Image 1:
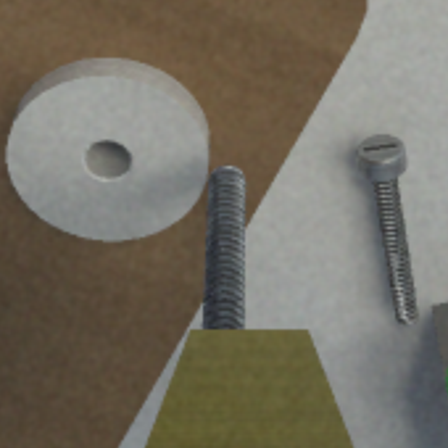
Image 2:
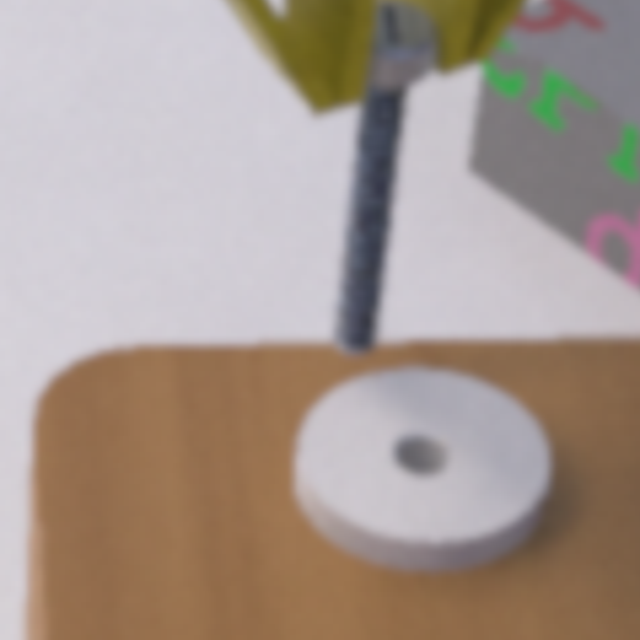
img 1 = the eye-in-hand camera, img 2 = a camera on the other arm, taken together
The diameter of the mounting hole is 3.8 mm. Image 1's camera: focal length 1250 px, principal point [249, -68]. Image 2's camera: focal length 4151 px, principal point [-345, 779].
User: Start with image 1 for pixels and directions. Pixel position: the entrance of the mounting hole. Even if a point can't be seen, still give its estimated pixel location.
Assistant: [107, 161]

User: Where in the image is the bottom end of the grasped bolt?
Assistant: [227, 178]

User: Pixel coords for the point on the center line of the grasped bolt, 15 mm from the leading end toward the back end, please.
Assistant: [223, 313]

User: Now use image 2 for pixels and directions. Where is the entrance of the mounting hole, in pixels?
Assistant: [423, 453]

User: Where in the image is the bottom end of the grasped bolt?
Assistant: [355, 341]

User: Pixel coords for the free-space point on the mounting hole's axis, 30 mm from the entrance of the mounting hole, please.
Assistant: [473, 95]

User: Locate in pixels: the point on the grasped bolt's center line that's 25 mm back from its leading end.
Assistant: [389, 44]

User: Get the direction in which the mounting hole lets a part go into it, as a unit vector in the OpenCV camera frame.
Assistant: [0.04, 0.66, 0.75]

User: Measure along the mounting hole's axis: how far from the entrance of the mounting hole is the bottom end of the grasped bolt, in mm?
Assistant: 1.9 mm

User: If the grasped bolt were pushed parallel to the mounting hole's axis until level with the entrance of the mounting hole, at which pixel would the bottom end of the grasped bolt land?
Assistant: [352, 362]

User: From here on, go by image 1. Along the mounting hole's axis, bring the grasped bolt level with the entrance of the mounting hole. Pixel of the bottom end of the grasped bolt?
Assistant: [227, 164]

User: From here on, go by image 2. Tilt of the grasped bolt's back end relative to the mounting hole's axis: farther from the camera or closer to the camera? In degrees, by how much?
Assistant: 0°

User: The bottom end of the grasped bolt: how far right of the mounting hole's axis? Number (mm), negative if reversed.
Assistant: -5.4

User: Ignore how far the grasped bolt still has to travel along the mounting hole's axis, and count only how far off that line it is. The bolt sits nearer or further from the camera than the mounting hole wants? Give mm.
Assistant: Further, 8.1 mm.
